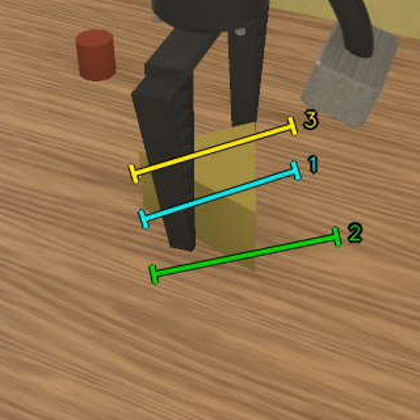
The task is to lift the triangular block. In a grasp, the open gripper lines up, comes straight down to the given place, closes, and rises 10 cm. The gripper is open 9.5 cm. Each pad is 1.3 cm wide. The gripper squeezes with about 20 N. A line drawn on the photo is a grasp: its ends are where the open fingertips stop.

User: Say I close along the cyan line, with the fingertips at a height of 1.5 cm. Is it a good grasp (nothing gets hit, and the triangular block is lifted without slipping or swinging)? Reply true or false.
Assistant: true
